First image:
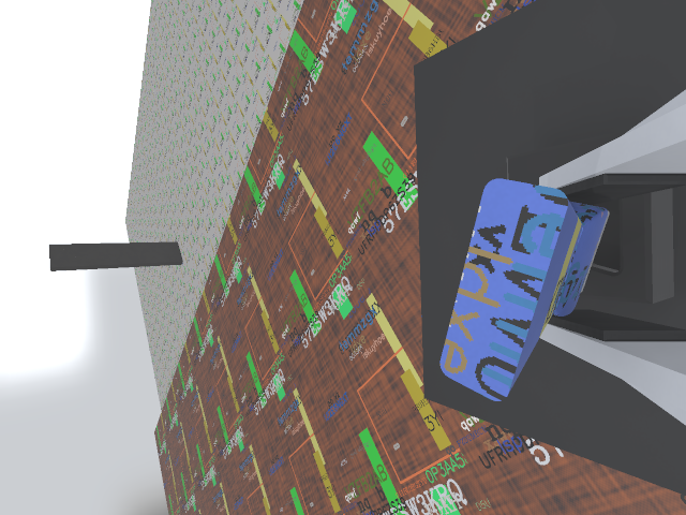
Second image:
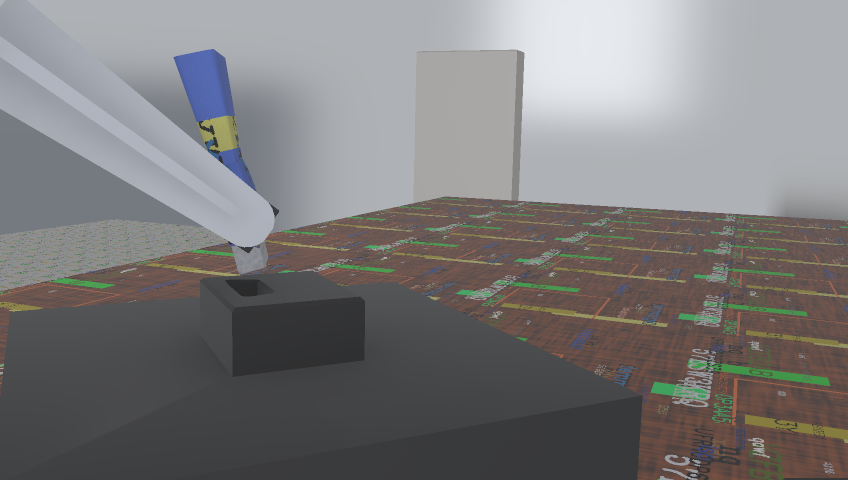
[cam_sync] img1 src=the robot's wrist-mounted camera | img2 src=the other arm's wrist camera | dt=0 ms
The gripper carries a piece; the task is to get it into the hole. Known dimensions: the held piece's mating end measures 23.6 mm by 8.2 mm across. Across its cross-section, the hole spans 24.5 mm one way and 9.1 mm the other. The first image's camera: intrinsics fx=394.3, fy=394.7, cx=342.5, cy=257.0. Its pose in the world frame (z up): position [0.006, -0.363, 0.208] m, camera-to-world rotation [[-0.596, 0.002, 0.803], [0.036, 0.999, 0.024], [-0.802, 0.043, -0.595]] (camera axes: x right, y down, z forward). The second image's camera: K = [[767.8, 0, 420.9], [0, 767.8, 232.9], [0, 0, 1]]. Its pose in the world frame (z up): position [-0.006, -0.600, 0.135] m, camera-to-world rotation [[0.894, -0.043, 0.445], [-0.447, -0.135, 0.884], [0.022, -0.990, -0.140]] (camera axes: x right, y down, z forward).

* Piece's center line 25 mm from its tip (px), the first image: (558, 260)
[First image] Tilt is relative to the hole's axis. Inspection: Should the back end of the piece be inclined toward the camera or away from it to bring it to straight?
The back end should be inclined 13° away from the camera.
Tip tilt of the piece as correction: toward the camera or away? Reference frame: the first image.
As correction, the tip should be tilted 13° toward the camera.
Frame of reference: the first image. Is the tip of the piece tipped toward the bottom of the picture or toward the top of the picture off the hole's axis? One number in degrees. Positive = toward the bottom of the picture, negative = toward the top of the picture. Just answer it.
-4
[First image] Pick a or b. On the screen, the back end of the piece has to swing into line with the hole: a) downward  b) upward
b
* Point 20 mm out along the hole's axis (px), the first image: (566, 228)
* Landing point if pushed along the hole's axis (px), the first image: (588, 248)
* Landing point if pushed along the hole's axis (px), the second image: (254, 282)
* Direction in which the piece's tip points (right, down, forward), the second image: [0.21, 0.96, 0.17]
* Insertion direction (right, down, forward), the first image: [0.80, -0.04, 0.60]
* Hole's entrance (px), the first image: (599, 228)
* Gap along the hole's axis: 6 mm
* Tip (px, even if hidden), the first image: (579, 249)
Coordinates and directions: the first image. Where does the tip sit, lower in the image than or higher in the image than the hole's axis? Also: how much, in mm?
Lower, 5 mm
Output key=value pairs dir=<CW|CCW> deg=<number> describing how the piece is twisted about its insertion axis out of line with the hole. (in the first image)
dir=CW deg=19
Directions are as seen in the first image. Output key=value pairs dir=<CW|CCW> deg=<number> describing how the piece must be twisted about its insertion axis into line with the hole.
dir=CCW deg=19
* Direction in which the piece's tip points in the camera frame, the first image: [0.65, -0.12, 0.75]
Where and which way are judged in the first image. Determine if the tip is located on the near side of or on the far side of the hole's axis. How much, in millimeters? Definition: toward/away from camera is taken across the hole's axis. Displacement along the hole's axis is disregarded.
Far side, 3 mm
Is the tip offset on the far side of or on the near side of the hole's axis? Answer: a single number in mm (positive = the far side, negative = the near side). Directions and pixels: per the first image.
3
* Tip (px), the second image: (254, 265)
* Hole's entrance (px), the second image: (250, 286)
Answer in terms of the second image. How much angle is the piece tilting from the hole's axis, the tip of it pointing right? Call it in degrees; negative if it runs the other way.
14
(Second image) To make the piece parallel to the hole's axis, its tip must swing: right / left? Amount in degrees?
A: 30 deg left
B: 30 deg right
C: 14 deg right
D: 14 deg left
D
